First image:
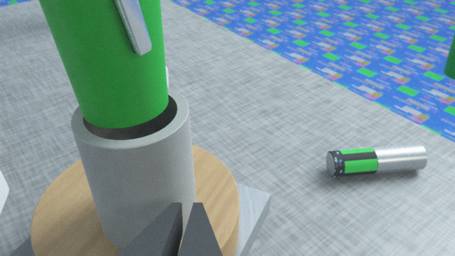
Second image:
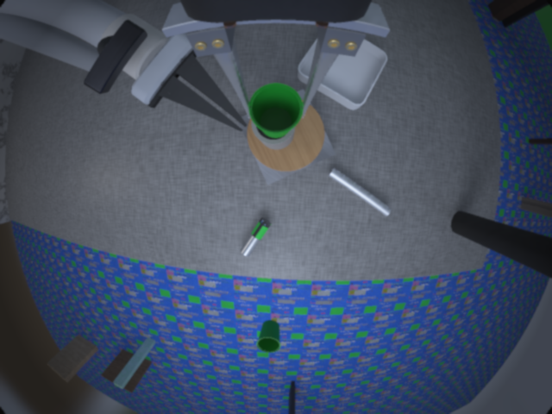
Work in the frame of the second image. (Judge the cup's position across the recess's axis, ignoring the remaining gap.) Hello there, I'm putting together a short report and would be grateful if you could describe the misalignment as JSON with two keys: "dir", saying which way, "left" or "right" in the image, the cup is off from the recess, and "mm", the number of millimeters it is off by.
{"dir": "right", "mm": 2.8}
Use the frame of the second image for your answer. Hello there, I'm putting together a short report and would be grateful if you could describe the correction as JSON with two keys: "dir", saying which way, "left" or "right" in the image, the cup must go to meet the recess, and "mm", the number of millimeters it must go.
{"dir": "left", "mm": 2.8}
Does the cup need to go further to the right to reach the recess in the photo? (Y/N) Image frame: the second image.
N
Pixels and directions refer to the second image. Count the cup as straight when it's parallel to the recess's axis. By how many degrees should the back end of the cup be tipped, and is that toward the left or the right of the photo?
3.4°, toward the left.
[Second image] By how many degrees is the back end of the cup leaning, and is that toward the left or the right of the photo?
3.4°, toward the right.
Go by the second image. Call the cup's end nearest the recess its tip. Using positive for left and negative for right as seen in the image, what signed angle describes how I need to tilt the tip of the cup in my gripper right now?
-3.4°
